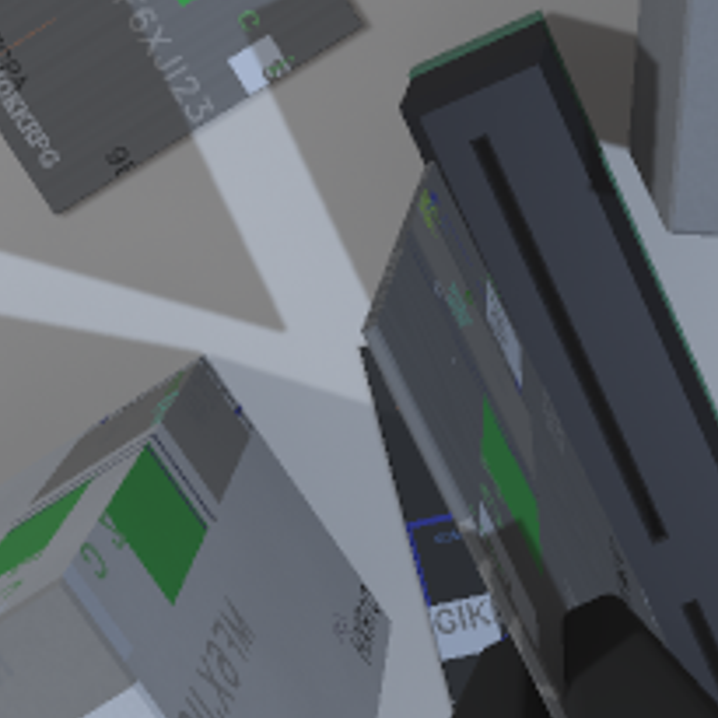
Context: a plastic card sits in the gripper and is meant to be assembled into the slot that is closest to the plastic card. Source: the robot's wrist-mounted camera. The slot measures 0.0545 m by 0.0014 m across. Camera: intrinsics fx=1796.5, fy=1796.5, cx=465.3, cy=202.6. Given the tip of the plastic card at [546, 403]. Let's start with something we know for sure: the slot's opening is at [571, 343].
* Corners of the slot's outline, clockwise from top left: [477, 150], [488, 145], [662, 530], [651, 534]
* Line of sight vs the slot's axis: 14.6°
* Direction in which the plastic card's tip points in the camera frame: [0.02, -0.12, 0.99]
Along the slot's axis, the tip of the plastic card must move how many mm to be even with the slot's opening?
Can't tell exactly from nearly end-on: roughly 26 to 49 mm. A side view would help.
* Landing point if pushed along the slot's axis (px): [539, 315]
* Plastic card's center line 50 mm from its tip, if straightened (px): [563, 596]
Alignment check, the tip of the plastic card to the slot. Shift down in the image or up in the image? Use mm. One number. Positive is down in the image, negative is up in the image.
3.5
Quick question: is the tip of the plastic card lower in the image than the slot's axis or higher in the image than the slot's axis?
Higher
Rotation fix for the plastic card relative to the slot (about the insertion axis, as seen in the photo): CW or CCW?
CW
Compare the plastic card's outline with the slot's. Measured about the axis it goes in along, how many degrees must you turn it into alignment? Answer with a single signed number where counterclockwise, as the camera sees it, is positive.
-1.5 degrees
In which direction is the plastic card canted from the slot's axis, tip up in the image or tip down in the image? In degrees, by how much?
Down, 3.0°
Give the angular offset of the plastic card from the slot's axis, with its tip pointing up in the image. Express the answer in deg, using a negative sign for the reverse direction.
-3.0
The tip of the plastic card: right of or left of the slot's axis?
Left
